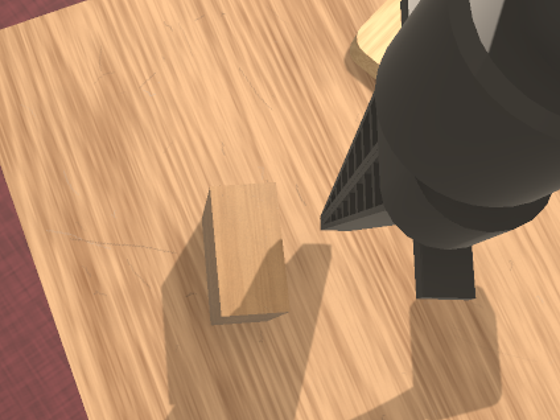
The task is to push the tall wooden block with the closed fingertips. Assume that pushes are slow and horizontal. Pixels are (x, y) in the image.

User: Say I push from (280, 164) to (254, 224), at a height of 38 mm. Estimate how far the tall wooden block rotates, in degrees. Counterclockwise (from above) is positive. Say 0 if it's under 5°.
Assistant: 0
